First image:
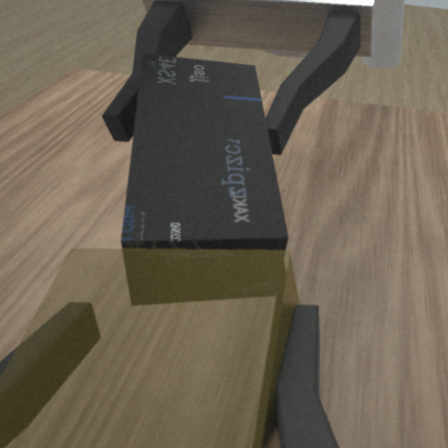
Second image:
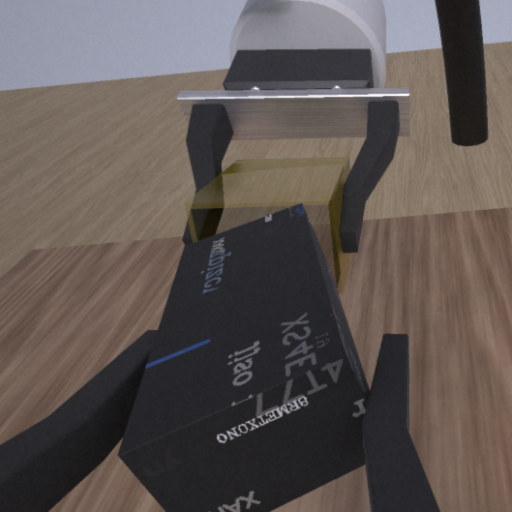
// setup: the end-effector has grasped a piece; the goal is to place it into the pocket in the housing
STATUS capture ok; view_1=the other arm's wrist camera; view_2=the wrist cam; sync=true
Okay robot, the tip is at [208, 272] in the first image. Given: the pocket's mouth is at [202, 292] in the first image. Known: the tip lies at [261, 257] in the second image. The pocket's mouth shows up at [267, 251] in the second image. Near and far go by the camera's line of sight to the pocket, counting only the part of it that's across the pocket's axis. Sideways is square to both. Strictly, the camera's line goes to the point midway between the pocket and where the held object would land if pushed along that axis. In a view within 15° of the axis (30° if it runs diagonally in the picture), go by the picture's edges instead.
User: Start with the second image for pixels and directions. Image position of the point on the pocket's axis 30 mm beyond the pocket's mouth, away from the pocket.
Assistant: [238, 300]

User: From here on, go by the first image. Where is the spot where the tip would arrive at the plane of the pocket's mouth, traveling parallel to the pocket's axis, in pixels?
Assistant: [203, 291]

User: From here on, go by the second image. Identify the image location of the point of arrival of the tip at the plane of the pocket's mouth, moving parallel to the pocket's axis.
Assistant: [266, 250]

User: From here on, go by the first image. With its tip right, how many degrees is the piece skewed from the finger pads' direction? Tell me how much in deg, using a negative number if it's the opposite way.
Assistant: 22

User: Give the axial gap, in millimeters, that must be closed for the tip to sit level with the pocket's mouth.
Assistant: 5.3 mm

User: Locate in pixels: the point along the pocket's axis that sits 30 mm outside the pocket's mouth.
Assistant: [228, 199]

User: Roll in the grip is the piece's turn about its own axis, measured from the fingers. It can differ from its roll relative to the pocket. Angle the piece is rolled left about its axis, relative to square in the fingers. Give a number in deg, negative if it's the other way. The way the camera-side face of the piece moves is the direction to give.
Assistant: -15

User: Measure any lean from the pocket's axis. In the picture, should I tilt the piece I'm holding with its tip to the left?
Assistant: Yes

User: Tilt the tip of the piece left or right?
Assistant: Left

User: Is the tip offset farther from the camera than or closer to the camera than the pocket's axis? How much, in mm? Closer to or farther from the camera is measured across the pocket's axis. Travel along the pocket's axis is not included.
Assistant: closer, 0.5 mm

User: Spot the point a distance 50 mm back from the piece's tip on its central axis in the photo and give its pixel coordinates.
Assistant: [203, 142]

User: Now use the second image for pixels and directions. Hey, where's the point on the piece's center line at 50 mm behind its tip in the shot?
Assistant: [265, 352]

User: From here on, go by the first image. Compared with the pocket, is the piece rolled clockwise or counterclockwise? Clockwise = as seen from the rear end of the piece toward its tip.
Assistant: counterclockwise

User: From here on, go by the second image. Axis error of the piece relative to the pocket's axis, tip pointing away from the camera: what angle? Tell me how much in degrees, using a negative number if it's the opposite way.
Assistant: 9

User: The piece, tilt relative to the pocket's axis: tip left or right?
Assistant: left
